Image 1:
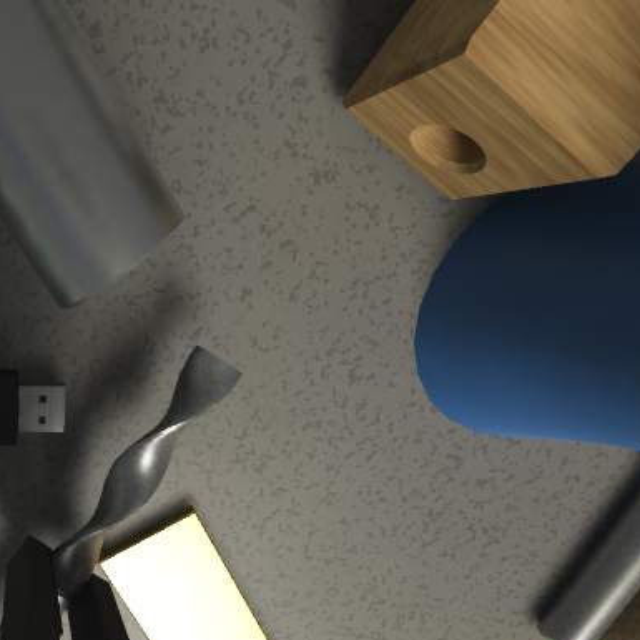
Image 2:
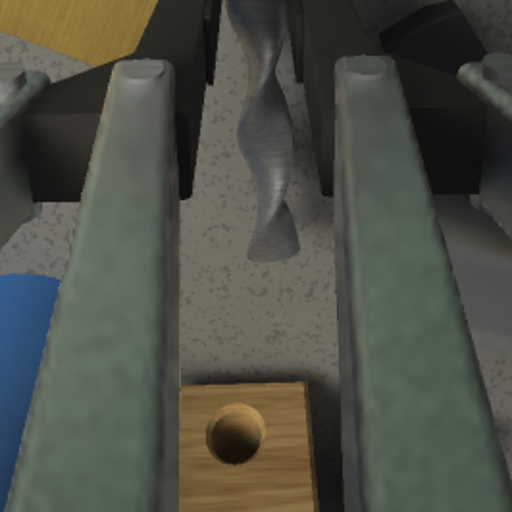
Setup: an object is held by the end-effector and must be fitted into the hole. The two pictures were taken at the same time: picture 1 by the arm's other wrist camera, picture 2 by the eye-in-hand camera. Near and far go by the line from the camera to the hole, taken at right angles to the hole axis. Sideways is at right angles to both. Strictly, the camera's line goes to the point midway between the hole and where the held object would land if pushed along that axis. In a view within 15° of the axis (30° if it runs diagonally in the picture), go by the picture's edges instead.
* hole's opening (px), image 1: [446, 149]
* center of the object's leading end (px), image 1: [220, 359]
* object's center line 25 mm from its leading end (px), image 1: [152, 451]
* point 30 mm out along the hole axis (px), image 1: [332, 289]
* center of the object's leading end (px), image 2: [273, 252]
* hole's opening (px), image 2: [235, 432]
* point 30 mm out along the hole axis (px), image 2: [231, 337]
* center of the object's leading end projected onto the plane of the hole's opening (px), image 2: [277, 431]
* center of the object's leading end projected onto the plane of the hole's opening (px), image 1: [408, 116]
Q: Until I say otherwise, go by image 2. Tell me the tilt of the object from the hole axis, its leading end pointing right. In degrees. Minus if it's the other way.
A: 2.2
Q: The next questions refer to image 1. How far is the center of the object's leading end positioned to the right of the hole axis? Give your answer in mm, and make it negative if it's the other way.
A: -9.5
